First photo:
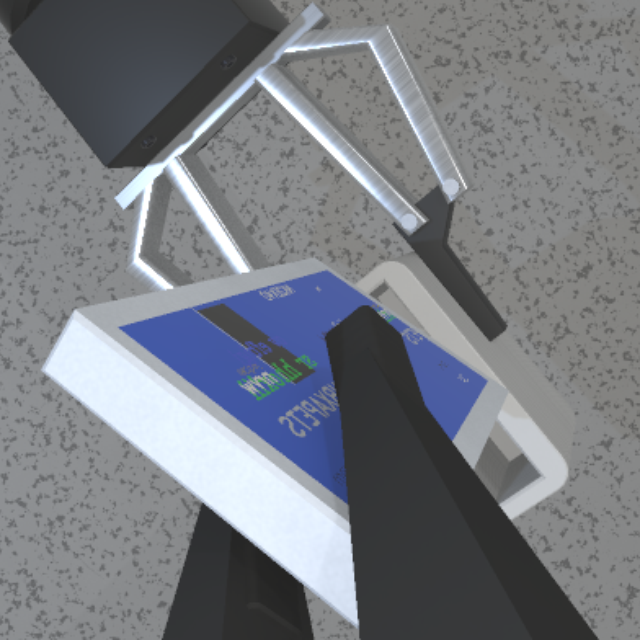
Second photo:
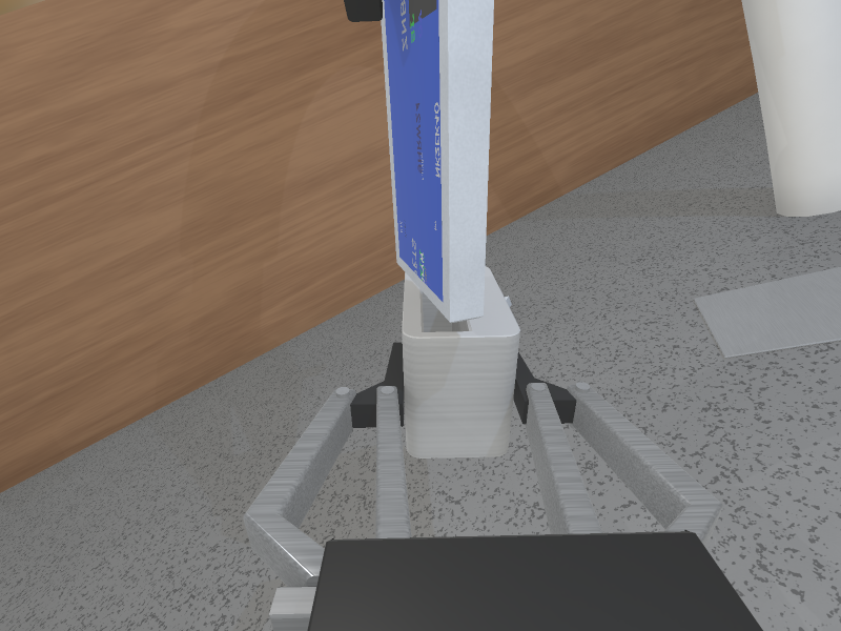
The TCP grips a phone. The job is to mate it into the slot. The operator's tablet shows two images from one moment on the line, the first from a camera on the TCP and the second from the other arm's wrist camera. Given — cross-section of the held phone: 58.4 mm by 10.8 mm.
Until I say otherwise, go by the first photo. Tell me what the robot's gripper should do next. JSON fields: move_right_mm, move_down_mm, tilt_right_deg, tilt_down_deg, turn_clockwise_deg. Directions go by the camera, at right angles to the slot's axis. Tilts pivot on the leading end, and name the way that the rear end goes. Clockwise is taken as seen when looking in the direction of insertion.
{"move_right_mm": 8.5, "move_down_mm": 16.0, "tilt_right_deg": -1, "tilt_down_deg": 1, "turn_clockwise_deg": 17}
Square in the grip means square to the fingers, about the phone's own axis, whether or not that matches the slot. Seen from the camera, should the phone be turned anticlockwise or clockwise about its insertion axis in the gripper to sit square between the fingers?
Clockwise
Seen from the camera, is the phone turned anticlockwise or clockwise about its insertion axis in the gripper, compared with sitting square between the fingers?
Anticlockwise
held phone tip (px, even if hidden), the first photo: (397, 338)
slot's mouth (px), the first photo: (437, 394)
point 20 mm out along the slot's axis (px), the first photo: (422, 412)
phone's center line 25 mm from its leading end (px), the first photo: (375, 354)
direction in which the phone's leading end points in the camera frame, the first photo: [0.38, -0.05, 0.93]
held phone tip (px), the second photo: (433, 287)
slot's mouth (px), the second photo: (441, 294)
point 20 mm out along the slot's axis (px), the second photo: (441, 246)
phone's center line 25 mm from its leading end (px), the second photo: (431, 217)
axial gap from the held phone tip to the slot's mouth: 1.0 cm
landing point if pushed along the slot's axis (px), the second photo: (433, 313)
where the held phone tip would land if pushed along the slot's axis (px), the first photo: (405, 332)
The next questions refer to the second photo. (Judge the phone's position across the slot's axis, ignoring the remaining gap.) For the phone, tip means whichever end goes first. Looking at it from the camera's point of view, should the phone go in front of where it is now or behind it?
behind
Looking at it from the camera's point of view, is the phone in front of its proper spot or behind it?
front
